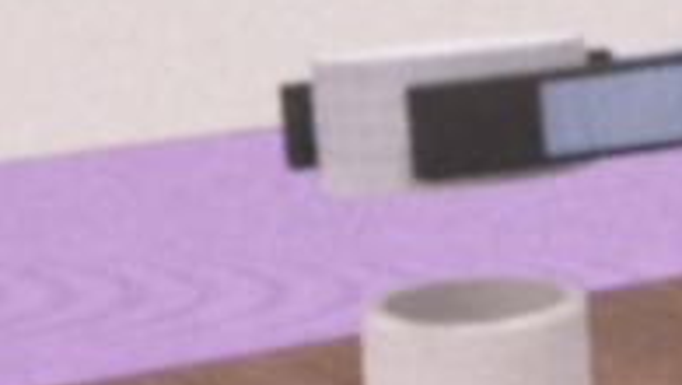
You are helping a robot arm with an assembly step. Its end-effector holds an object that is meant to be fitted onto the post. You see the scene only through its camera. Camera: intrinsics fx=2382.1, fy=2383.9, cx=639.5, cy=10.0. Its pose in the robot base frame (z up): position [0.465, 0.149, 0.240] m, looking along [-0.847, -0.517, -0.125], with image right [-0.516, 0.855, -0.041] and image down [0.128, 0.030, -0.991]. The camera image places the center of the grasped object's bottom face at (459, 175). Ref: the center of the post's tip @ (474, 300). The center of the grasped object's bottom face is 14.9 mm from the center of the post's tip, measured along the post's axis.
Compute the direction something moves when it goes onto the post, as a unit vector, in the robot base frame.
[0.00, 0.00, -1.00]
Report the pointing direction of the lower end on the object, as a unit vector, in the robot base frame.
[0.06, 0.09, -0.99]
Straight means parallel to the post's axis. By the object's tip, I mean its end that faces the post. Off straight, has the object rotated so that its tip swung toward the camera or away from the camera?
Toward the camera
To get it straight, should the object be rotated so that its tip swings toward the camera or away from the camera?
Away from the camera
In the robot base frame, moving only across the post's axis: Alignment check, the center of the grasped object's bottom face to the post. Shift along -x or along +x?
-x
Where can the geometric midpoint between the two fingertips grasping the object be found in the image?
(348, 130)
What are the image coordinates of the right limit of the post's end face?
(581, 293)
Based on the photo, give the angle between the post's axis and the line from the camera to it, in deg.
76°
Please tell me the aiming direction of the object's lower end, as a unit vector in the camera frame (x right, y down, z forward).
[0.09, 1.00, 0.03]
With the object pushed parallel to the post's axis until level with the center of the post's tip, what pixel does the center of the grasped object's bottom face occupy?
(465, 301)
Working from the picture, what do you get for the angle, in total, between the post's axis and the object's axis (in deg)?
6°
